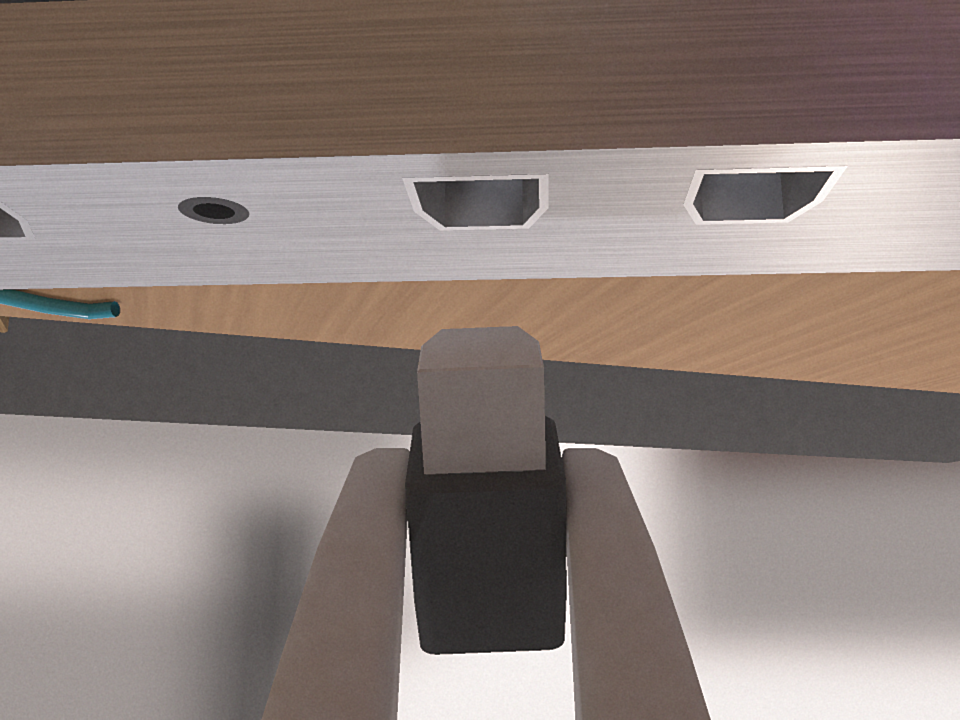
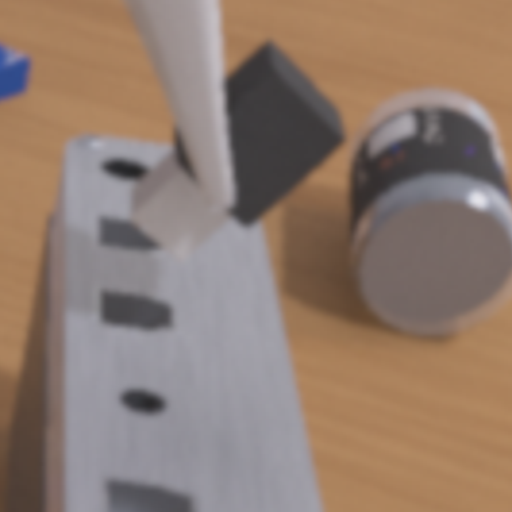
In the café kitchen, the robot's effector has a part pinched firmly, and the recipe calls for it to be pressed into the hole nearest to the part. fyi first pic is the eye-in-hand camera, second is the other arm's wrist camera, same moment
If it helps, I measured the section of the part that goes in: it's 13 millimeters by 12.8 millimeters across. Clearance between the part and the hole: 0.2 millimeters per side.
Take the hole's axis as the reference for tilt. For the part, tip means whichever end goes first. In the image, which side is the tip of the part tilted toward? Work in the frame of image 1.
Left
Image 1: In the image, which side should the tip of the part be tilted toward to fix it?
Right
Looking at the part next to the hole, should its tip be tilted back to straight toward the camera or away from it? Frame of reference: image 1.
Its tip should be tilted back away from the camera.
